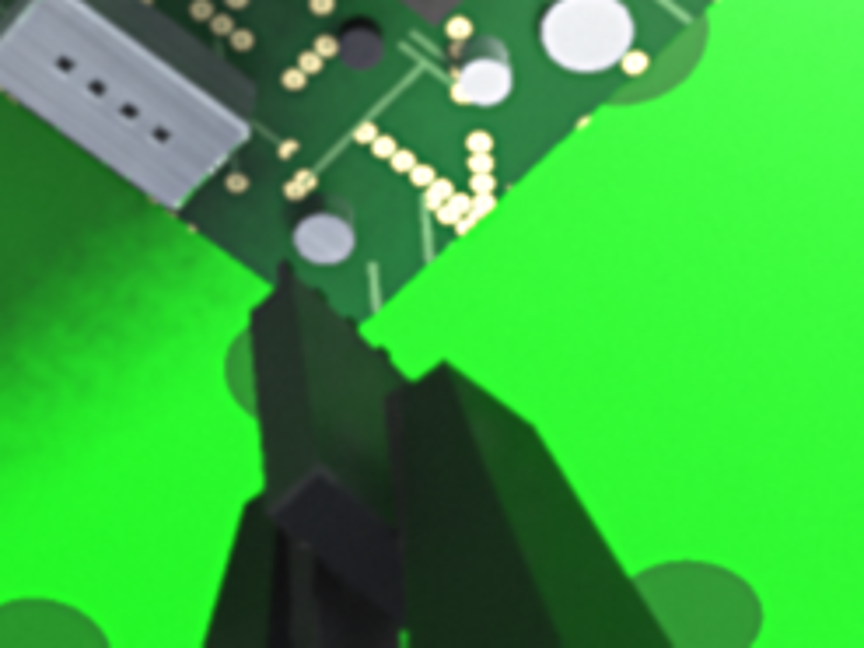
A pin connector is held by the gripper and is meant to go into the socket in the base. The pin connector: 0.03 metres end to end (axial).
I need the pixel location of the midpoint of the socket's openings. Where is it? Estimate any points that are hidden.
[112, 101]
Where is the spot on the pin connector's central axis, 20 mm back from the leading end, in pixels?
[362, 463]
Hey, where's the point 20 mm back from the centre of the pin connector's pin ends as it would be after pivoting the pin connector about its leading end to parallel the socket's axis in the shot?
[321, 507]
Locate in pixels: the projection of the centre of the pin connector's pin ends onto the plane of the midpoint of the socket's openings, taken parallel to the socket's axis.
[340, 183]
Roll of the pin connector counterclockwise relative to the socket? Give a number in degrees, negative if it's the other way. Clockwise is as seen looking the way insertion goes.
-6
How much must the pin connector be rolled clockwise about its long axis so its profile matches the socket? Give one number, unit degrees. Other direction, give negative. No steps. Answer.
-6
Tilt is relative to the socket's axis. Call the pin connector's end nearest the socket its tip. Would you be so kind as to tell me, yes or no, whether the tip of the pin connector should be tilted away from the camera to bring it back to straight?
No
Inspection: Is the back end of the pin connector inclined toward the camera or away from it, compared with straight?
The back end is inclined 11° toward the camera.
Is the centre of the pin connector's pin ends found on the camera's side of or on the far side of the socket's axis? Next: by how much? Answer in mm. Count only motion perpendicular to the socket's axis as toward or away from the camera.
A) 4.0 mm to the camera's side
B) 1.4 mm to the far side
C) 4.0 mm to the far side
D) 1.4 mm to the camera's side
C
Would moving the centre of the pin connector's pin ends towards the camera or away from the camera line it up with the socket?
Towards
